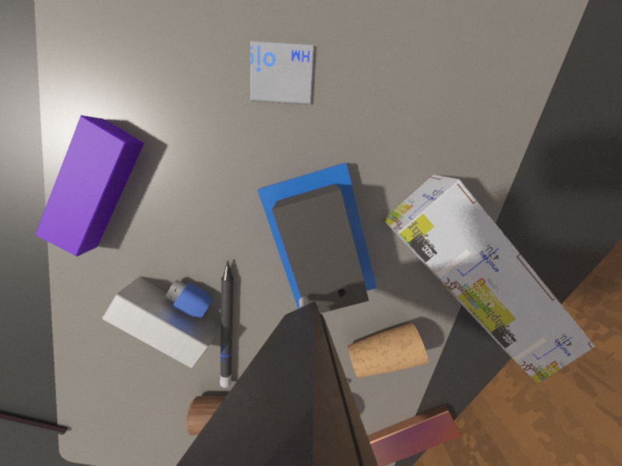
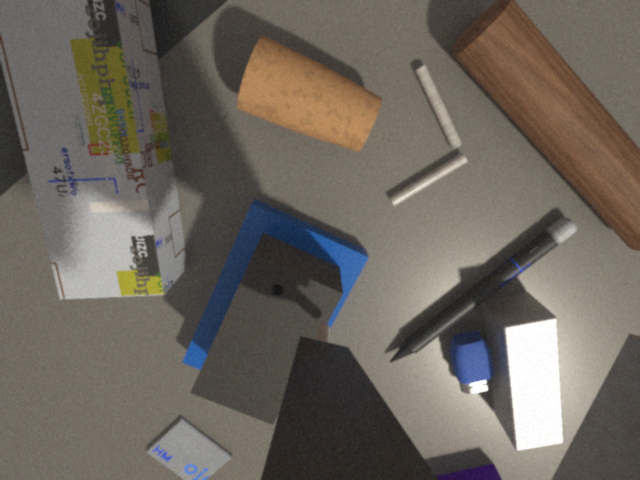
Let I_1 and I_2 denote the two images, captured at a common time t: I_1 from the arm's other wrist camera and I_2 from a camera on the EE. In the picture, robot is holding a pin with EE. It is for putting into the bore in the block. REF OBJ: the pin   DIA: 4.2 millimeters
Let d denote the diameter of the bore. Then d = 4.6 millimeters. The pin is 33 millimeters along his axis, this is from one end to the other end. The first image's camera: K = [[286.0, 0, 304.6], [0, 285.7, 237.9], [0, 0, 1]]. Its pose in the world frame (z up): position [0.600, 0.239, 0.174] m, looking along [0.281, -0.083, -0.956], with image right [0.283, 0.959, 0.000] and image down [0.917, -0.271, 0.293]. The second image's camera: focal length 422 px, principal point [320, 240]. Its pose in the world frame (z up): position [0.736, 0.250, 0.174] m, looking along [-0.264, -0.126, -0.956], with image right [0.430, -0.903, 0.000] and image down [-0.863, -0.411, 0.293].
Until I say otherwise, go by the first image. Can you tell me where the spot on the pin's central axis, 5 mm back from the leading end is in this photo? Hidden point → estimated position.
[303, 305]
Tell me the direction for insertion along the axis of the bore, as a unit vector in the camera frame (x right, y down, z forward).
[0.00, -0.29, 0.96]
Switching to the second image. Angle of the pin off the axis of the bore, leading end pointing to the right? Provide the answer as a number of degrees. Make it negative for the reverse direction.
4
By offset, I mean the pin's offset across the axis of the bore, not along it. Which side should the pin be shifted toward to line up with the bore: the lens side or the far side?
the lens side
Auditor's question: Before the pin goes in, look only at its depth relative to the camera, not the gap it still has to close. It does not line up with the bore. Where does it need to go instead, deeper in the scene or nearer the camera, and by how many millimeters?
Nearer the camera, 10.5 mm
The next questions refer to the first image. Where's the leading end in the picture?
[303, 300]
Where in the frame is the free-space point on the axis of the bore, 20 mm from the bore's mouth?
[347, 313]
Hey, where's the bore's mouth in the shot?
[341, 292]
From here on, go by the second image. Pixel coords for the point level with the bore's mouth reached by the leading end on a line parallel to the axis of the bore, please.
[323, 321]
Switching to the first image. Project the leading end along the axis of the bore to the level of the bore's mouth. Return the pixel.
[303, 296]
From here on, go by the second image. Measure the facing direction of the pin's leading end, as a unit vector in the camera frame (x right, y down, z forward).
[0.06, -0.30, 0.95]
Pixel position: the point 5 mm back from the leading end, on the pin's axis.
[323, 335]
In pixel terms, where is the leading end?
[323, 328]
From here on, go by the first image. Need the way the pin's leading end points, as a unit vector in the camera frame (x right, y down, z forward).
[-0.04, -0.24, 0.97]
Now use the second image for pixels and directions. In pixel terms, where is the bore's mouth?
[277, 290]
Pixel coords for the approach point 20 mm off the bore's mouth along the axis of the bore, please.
[270, 316]
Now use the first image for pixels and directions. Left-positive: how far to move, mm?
-20.6 mm
